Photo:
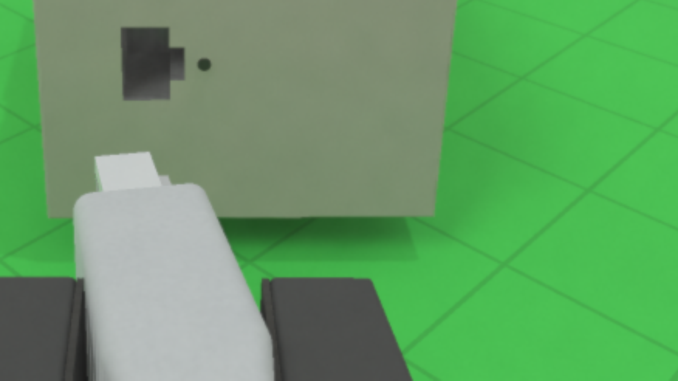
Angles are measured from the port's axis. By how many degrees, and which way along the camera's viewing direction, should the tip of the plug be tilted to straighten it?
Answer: 9.0° toward the camera

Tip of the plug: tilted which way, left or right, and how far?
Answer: 9.6° to the left

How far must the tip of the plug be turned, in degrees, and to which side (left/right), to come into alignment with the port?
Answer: 9.6 degrees, right

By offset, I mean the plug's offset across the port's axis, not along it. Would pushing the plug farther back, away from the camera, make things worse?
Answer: Yes

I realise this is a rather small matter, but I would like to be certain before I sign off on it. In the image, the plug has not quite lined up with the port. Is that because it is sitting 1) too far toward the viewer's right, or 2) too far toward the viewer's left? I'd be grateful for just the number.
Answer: 2
